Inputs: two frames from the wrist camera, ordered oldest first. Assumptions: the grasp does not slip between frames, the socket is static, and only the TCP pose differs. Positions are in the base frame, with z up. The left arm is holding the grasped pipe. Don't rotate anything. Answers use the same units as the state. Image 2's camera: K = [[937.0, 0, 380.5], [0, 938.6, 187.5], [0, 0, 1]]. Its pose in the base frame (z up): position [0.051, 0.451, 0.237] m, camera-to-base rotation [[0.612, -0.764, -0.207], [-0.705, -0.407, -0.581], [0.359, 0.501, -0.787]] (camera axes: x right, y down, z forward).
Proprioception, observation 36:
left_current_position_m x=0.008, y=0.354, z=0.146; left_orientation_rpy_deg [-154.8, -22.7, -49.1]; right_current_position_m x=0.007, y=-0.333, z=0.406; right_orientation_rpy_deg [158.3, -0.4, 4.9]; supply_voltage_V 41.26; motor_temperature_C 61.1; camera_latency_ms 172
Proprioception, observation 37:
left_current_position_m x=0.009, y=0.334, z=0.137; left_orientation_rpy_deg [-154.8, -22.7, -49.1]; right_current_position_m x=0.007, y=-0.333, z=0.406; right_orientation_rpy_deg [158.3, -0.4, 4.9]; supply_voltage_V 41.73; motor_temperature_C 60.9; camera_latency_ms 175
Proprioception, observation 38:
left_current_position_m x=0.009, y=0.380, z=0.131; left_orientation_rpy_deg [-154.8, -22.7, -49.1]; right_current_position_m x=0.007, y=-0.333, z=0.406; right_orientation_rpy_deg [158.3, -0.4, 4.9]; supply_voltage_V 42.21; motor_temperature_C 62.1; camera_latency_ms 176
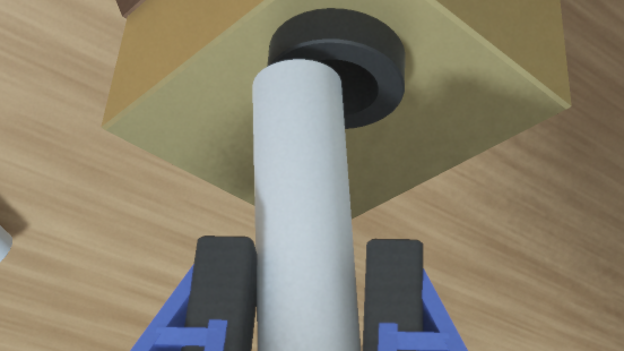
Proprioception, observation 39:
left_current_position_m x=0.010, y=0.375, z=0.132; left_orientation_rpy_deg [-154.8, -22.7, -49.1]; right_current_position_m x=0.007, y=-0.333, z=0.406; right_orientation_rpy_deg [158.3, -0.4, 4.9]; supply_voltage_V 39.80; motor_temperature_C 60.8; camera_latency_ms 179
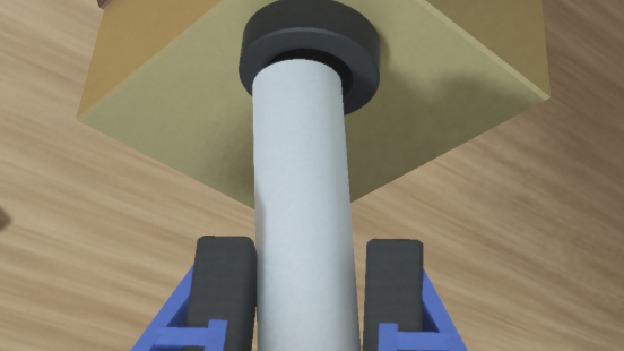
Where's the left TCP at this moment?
x=0.010, y=0.375, z=0.132

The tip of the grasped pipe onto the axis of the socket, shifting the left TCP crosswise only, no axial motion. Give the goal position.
x=0.010, y=0.373, z=0.132

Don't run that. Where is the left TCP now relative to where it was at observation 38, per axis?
x=0.001, y=-0.005, z=0.001
